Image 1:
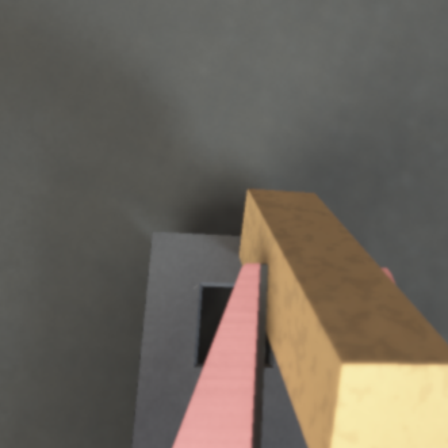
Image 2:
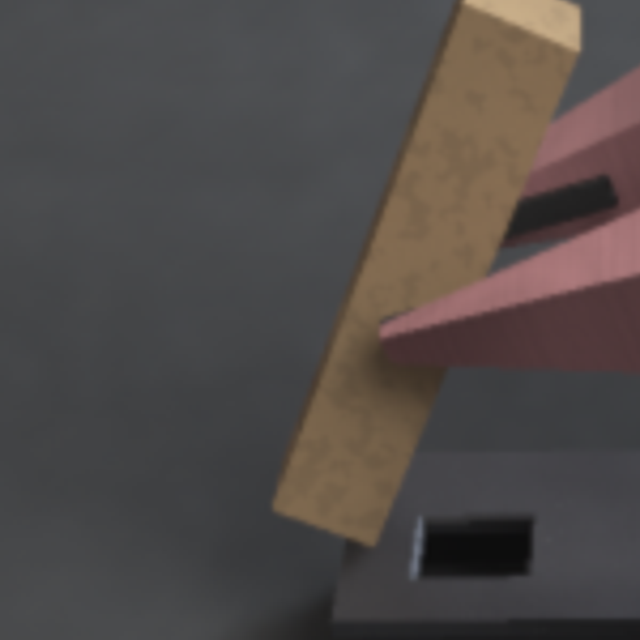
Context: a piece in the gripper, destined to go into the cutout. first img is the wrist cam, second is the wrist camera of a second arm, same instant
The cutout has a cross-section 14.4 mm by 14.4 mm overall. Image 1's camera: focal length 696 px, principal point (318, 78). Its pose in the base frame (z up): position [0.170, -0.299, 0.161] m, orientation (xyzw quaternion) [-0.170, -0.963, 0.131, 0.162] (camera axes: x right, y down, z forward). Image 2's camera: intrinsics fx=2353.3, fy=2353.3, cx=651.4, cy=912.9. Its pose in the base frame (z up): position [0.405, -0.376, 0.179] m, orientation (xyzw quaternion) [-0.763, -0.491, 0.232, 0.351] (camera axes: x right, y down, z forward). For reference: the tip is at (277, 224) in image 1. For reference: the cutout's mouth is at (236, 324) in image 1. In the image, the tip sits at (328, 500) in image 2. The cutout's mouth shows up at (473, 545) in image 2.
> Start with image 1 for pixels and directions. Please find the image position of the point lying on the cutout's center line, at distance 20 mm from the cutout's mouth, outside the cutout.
(255, 326)
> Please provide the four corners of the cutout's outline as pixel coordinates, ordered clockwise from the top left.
(202, 285), (273, 287), (270, 364), (197, 363)
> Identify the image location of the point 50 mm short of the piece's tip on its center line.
(342, 336)
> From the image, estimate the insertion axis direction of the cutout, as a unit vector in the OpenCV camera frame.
[-0.27, 0.31, 0.91]
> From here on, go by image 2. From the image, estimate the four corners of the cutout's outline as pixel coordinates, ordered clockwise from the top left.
(423, 518), (530, 516), (526, 574), (415, 575)
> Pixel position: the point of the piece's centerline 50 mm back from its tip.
(459, 168)
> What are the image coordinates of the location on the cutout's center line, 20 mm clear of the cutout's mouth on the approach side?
(464, 409)
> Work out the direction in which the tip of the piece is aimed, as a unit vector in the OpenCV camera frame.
[-0.40, 0.70, 0.59]
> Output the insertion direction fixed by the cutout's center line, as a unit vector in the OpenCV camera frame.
[0.01, 0.76, 0.65]
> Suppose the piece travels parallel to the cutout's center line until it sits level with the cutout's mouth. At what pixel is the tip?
(330, 520)
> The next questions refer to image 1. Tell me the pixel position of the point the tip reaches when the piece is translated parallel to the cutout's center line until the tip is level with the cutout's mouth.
(274, 226)
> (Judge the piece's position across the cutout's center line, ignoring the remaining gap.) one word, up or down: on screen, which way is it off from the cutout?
up
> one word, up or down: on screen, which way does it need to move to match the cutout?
down
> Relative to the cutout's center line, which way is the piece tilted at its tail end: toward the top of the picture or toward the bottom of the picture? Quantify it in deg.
Down, 24.0 degrees
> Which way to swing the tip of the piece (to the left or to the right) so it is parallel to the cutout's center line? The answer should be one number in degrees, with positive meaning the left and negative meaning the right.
0.5
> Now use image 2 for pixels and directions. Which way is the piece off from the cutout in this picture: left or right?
left
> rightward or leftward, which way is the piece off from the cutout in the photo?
leftward
